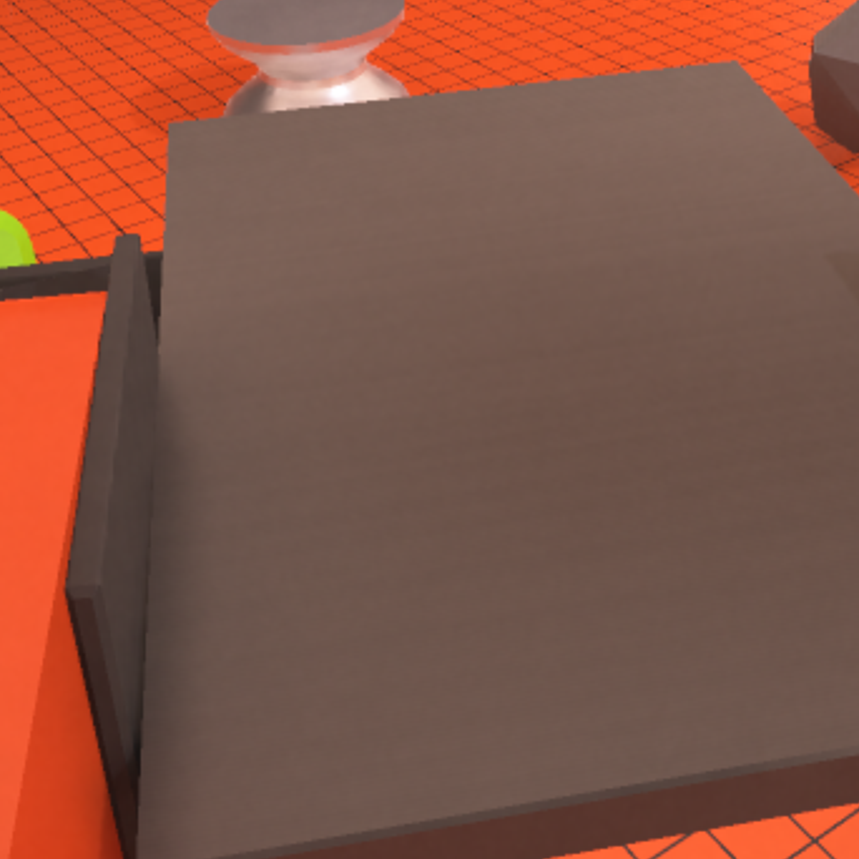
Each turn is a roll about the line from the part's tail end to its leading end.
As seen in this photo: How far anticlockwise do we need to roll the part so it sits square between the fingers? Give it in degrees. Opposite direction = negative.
-2
